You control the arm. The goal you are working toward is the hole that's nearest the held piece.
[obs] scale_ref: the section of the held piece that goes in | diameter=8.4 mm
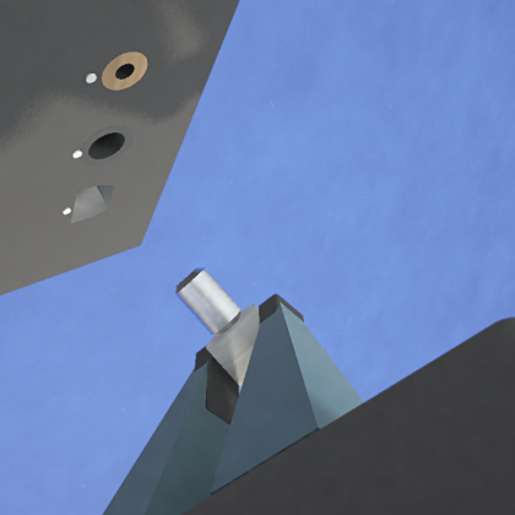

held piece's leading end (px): (186,276)
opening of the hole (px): (106,146)
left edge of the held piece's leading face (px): (176,286)
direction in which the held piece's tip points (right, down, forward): [-0.66, -0.75, -0.04]
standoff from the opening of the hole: 36.4 mm
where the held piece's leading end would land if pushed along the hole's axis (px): (108,146)
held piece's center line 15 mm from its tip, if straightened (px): (222,337)
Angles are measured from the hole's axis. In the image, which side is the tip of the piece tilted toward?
Left
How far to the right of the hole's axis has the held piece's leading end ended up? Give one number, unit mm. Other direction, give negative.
0.3
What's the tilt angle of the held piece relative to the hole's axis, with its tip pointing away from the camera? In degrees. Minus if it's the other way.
-18
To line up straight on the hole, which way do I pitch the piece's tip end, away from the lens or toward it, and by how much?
Away from the lens, 18°
